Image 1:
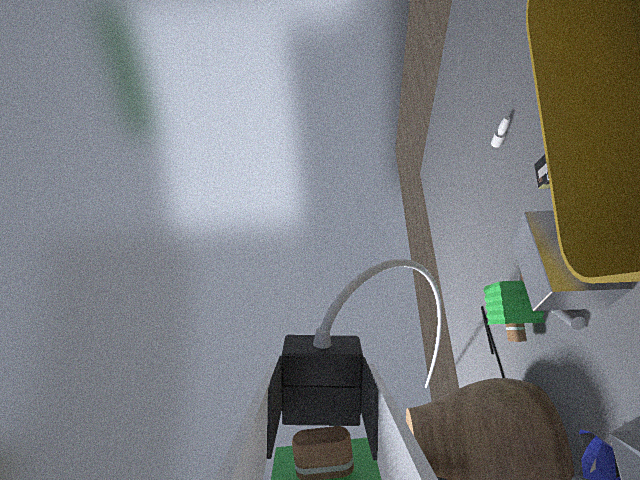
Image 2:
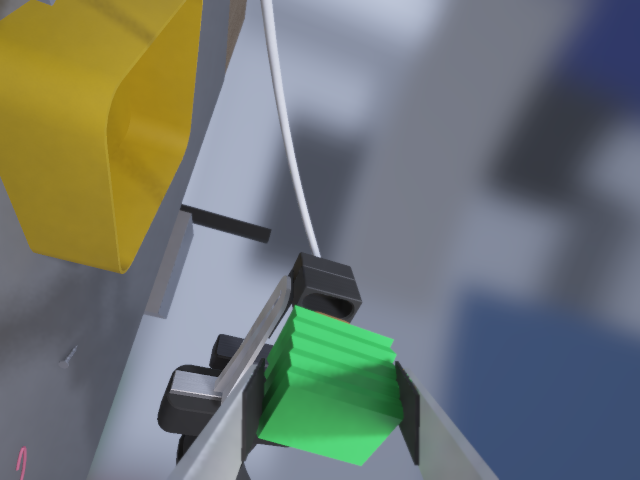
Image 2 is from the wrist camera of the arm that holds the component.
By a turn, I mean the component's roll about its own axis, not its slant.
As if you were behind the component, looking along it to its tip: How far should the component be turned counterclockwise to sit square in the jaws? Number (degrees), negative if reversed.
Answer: +23
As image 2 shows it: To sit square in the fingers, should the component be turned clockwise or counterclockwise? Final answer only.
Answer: Counterclockwise
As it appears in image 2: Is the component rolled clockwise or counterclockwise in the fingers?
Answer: Clockwise
